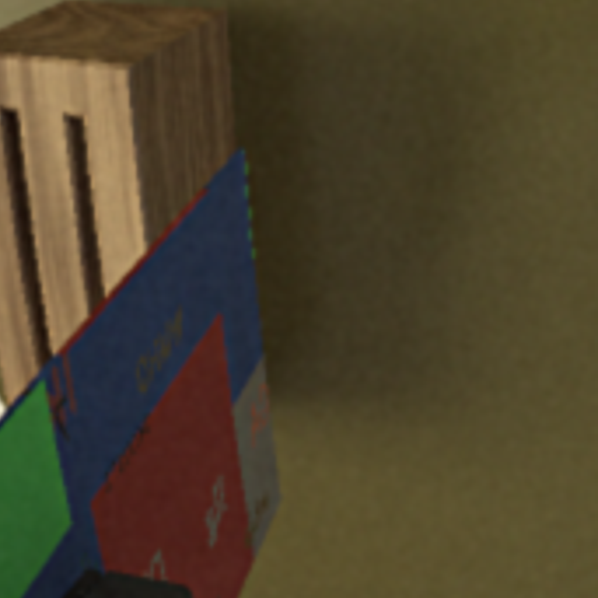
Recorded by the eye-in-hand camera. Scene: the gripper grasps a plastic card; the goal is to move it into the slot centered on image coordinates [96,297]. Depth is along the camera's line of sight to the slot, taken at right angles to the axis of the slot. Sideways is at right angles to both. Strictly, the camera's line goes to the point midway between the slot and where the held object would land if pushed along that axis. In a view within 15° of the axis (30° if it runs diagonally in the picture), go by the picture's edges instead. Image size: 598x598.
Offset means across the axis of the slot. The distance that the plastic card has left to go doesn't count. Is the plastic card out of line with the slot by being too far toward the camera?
Yes
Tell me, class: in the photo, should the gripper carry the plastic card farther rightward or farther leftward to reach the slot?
It should carry it farther leftward.
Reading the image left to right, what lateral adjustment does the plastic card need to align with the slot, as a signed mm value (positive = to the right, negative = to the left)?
-19.9 mm
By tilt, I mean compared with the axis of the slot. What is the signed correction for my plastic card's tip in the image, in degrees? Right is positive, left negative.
3°
